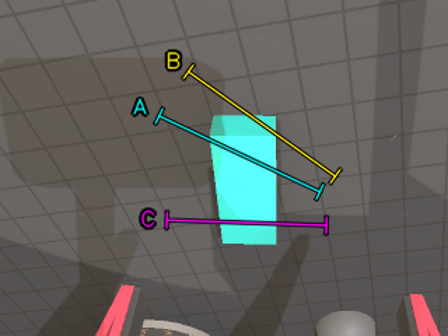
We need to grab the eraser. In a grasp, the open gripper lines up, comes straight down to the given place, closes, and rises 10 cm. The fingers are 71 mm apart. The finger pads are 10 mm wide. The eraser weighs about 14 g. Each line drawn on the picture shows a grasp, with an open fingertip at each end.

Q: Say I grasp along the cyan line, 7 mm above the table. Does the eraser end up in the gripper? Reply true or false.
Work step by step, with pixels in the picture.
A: Open fingertips: (159, 115) and (319, 191)
Way in: clear.
The fingers overlap it by 6 mm from their tips.
Width at the pads: 33 mm
Once gripped, the pads press on it about 5° from head-on.
Weight: about 14 g
Center of mass: (247, 184), 15 mm horizontally from the middle of where it's gripped
The pads can hold that.
Answer: true
